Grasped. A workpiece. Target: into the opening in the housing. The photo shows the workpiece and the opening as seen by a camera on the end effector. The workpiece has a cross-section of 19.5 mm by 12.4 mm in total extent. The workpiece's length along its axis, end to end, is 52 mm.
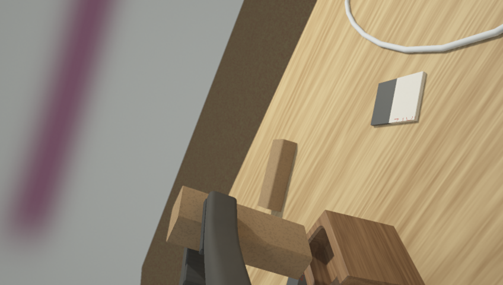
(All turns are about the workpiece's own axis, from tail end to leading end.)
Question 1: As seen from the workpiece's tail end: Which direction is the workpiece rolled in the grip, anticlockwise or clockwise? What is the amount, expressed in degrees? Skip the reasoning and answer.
0°
